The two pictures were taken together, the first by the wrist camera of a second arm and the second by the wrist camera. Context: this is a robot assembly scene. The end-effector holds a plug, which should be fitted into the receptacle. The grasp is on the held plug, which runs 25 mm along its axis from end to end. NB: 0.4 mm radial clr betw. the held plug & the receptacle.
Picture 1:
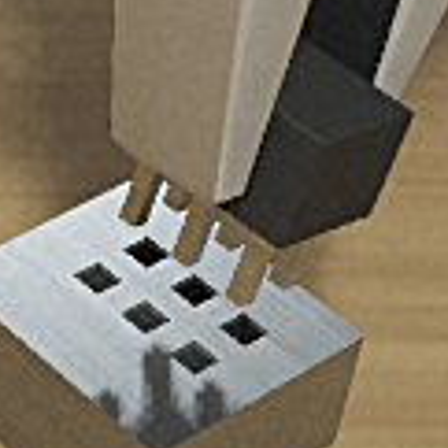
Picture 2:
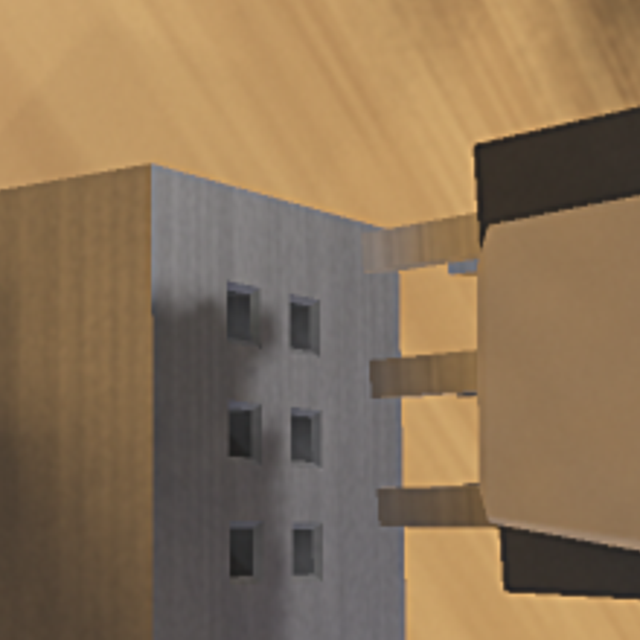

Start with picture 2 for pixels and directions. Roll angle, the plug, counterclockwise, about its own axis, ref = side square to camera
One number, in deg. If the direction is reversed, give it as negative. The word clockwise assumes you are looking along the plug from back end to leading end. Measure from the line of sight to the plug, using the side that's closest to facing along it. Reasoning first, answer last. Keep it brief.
Across its leading end, its midline runs from (417, 237) to (435, 523)
Square to the camera, that would run from (412, 236) to (441, 522)
So it's rolled about 3° clockwise
Answer: -3
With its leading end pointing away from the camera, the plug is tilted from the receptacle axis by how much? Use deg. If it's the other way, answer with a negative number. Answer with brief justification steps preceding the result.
If it were straight, the plug would be seen about 65° from end-on
It's seen about 51° from end-on
Its back end leans 65 - 51 = 14° towards the camera, so its leading end points away from the camera
Answer: +14
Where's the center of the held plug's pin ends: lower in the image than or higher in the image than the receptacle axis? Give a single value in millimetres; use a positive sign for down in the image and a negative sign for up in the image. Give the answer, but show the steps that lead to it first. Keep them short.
Leading end at (426, 379), receptacle at (276, 435)
Gap along the axis ≈ 10.6 mm
Pushed straight in, it lands at (275, 386)
Its miss has a component of 49.2 px up in the image
Scale that way ≈ 14.49 px/mm
Offset = 49.2 / 14.49 = 3.4 mm
Answer: -3.4
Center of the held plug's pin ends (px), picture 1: (206, 251)
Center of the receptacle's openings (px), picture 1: (170, 303)
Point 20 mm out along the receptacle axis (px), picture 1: (197, 171)
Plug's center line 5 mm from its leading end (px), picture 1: (221, 214)
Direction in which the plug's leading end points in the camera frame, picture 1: [-0.25, 0.83, 0.49]
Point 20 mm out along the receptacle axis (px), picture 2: (583, 428)
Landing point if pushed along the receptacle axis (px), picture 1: (191, 320)
